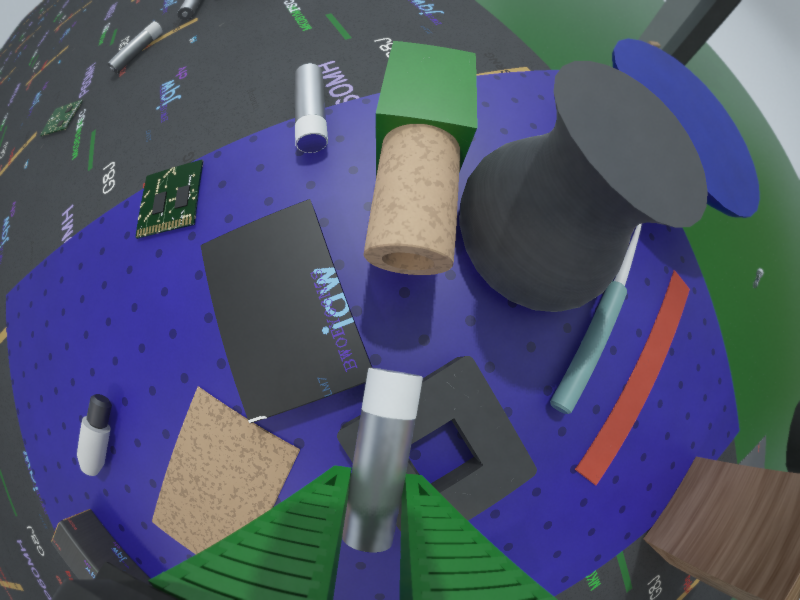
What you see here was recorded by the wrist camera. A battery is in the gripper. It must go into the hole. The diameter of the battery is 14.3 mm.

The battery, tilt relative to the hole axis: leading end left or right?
right

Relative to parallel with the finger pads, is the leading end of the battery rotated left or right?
right
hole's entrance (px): (408, 262)
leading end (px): (395, 371)
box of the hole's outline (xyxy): [382, 252, 434, 270]
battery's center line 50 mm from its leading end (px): (366, 540)
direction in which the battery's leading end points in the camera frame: [0.16, -0.97, 0.19]
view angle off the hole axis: 72°
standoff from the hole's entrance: 31.1 mm
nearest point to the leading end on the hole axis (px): (395, 371)
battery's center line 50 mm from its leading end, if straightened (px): (375, 542)
